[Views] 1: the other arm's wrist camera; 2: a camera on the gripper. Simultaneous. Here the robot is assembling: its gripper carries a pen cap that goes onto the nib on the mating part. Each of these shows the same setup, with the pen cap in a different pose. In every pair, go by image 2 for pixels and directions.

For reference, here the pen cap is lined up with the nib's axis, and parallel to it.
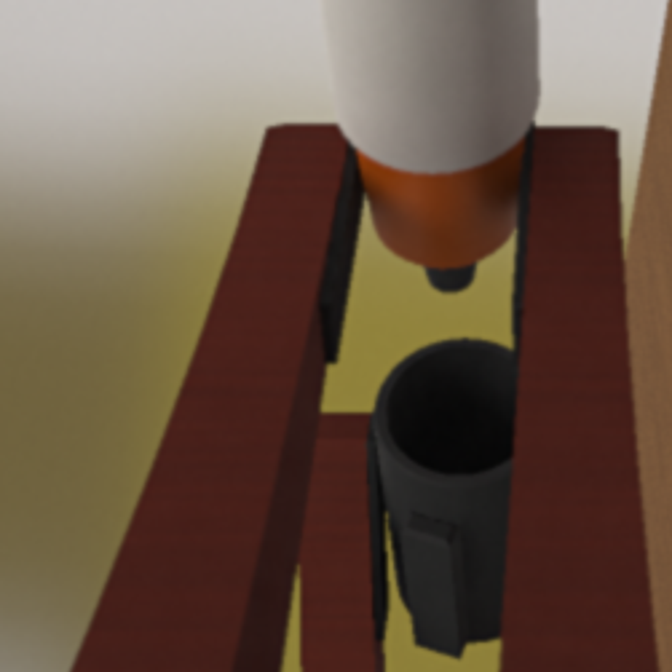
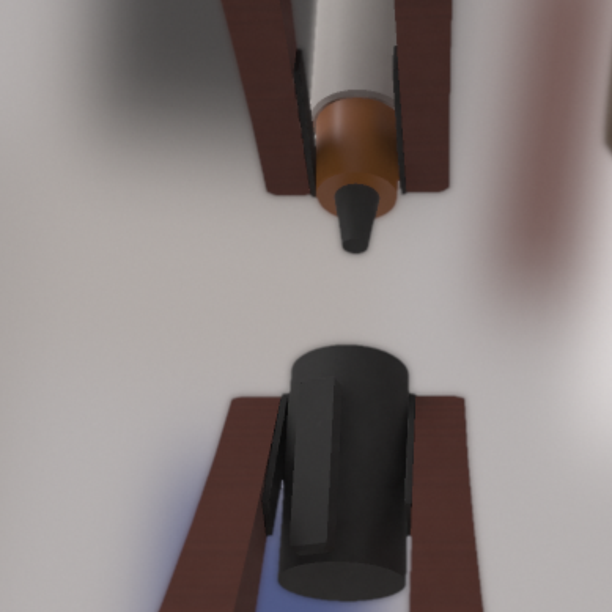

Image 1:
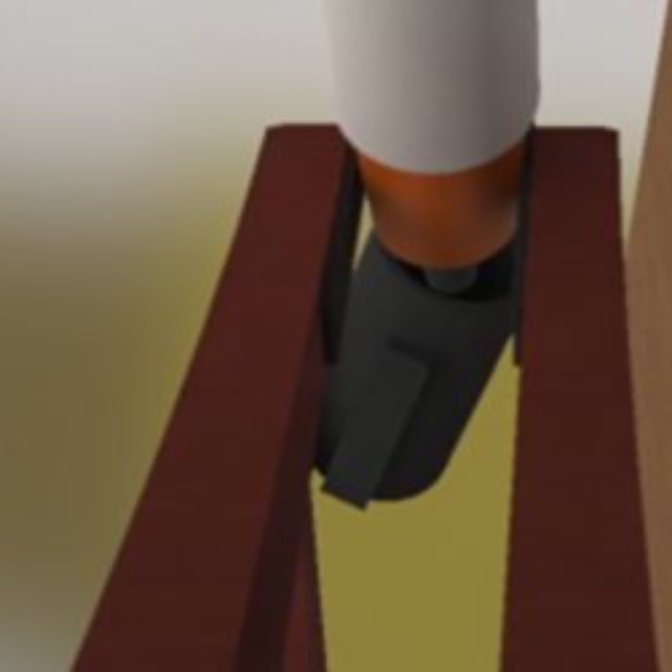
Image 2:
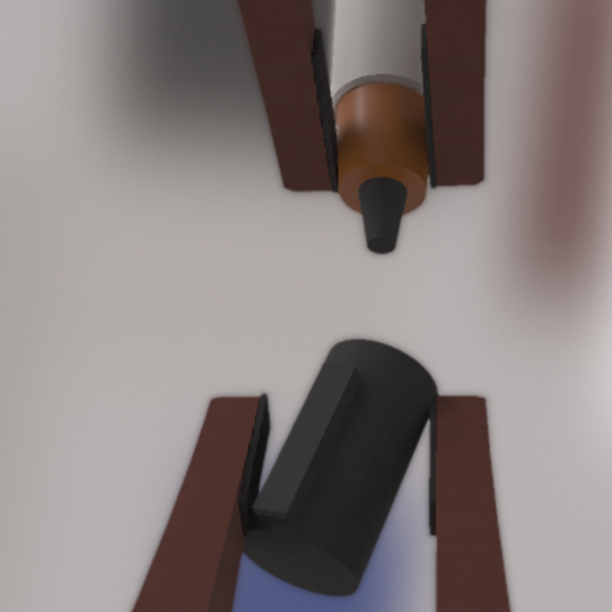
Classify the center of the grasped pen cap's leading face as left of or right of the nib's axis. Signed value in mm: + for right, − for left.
+0.7

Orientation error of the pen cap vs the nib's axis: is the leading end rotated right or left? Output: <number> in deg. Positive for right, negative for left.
+19.7

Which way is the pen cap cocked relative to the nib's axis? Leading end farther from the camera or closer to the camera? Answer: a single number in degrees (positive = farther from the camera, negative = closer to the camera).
+4.1
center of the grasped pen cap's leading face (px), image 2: [383, 374]
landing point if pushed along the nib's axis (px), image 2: [385, 297]
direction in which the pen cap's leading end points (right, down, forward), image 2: [0.35, -0.80, 0.49]

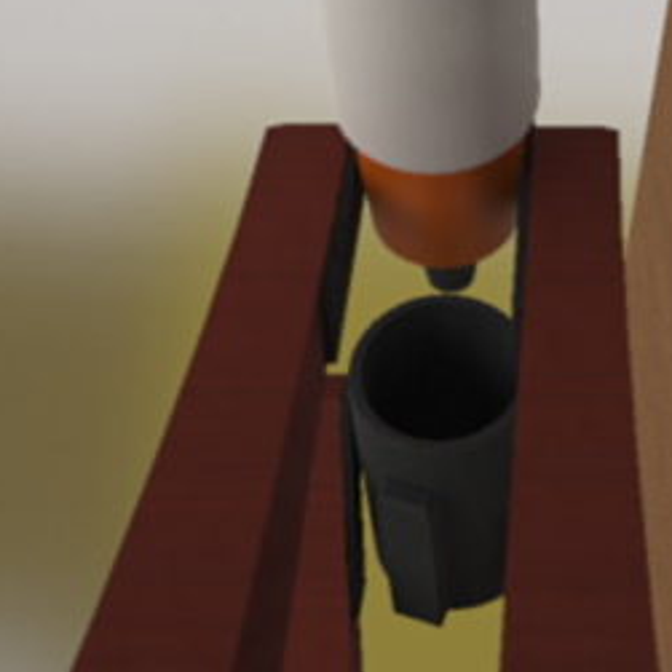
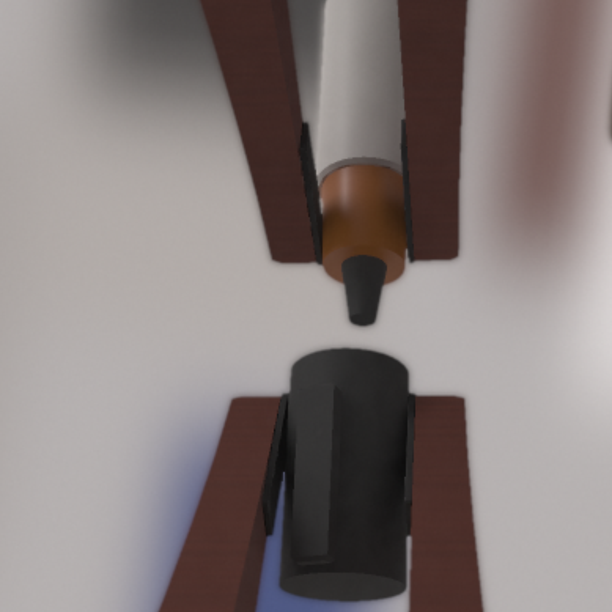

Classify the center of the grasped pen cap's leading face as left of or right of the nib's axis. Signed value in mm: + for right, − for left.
-1.5

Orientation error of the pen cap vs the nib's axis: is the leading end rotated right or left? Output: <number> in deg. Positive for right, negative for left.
-0.1

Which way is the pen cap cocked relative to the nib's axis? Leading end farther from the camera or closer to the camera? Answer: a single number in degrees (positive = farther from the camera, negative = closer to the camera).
-2.4
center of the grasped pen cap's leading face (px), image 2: [350, 371]
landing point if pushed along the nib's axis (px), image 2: [352, 309]
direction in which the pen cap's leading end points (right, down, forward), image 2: [0.01, -0.92, 0.38]

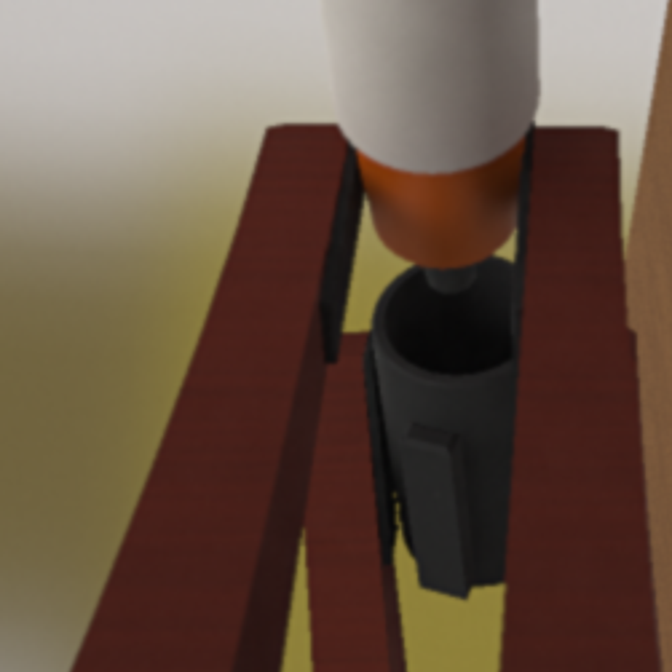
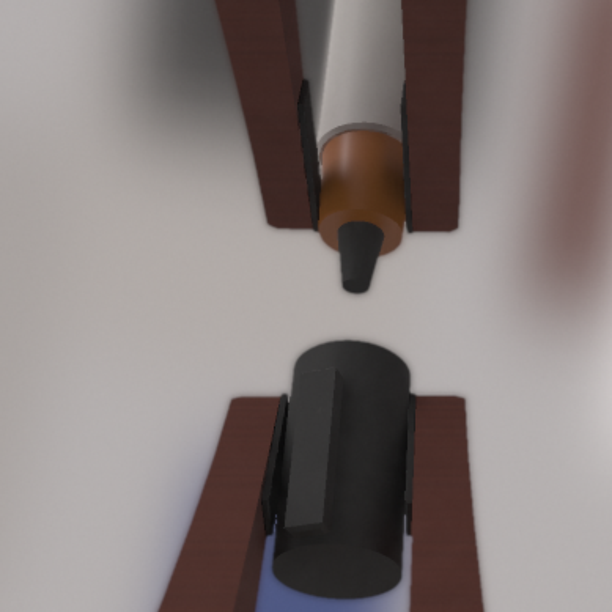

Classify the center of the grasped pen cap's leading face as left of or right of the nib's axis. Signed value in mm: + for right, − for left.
+0.7

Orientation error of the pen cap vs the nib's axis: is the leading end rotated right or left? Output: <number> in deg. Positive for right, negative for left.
-0.9

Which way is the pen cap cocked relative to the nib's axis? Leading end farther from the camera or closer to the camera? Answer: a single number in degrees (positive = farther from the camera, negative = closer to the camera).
+6.4
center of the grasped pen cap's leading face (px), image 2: [352, 373]
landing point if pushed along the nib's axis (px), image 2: [359, 302]
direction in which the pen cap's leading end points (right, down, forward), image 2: [0.04, -0.84, 0.55]
